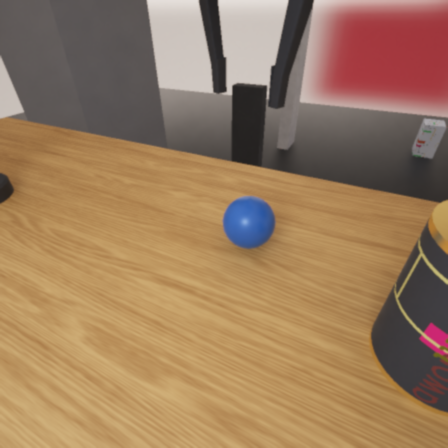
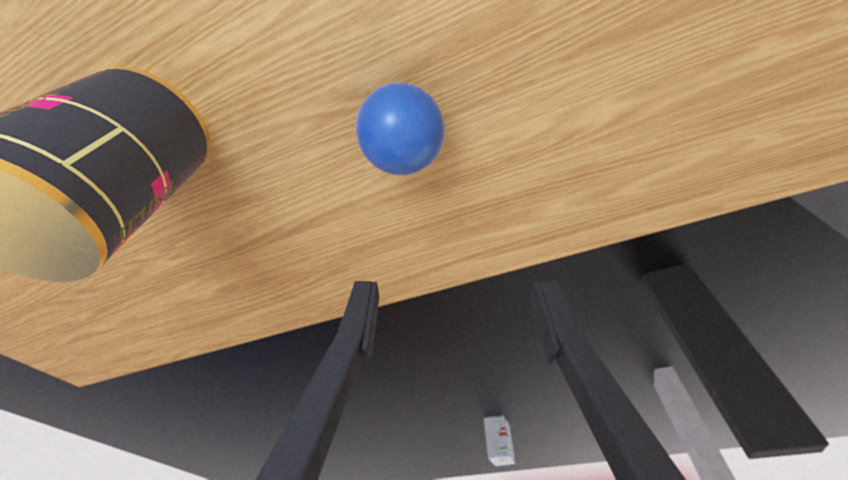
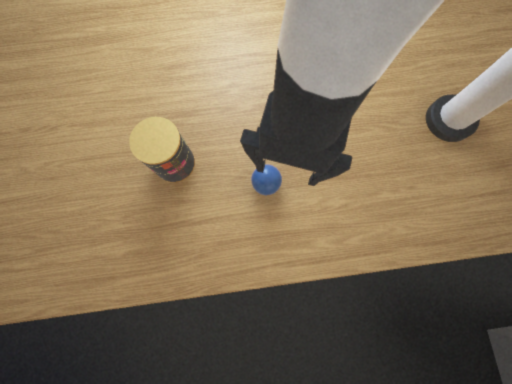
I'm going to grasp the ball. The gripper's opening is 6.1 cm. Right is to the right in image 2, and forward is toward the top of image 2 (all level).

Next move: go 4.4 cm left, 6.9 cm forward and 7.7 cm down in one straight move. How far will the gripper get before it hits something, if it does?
All the way
